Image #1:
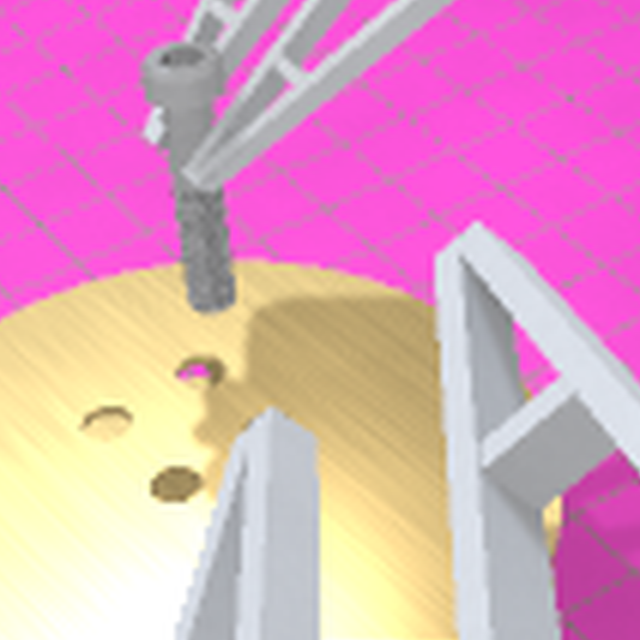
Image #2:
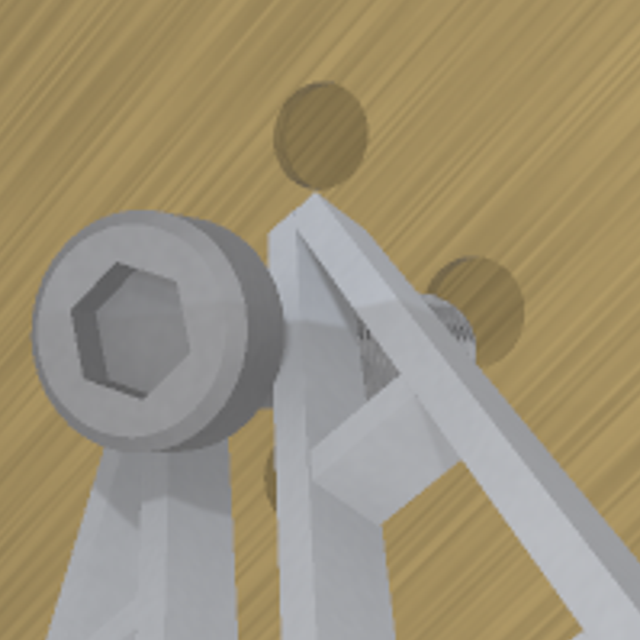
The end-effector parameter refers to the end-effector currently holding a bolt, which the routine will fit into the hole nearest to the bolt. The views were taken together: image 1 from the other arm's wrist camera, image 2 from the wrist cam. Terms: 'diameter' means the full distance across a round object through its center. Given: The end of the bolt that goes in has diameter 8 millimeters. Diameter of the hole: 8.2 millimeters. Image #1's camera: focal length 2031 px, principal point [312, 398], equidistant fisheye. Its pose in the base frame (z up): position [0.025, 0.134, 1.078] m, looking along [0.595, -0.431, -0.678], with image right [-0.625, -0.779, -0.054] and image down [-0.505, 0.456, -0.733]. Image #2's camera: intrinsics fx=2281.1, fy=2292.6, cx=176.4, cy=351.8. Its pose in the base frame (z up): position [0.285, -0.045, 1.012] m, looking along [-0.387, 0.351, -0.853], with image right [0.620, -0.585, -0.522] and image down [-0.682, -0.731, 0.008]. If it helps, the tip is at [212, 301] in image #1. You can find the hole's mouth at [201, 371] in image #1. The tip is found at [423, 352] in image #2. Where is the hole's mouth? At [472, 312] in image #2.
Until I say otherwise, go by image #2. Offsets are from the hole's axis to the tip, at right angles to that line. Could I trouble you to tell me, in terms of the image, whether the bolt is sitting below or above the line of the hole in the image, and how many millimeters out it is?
Below, 3 mm

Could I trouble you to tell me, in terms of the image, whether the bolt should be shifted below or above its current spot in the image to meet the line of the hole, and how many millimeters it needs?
Above, 3 mm
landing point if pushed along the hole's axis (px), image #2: [501, 350]
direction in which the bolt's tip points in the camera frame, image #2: [0.44, 0.02, 0.90]
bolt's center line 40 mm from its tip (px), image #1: [184, 82]

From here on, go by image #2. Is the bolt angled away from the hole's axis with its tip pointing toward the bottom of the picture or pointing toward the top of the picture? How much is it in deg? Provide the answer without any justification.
down, 1.9°

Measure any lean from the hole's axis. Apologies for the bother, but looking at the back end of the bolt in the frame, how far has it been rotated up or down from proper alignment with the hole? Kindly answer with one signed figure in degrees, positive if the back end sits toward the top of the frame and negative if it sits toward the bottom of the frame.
+1.9°
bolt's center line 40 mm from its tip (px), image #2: [166, 333]
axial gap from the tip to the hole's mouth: 13 mm
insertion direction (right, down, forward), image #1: [0.05, 0.73, 0.68]
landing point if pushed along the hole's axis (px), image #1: [219, 362]
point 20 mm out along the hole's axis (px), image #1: [189, 277]
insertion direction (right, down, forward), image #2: [0.52, -0.01, 0.85]

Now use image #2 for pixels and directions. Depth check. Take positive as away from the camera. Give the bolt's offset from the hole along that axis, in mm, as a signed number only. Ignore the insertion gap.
-2

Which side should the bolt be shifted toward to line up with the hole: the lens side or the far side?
the far side

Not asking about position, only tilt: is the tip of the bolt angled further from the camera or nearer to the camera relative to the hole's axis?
further

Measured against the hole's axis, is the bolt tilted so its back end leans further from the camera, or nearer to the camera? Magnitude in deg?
nearer, 5.7°

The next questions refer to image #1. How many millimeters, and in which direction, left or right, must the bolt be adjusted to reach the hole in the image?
3 mm, left

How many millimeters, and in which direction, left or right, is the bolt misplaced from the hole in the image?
3 mm, right
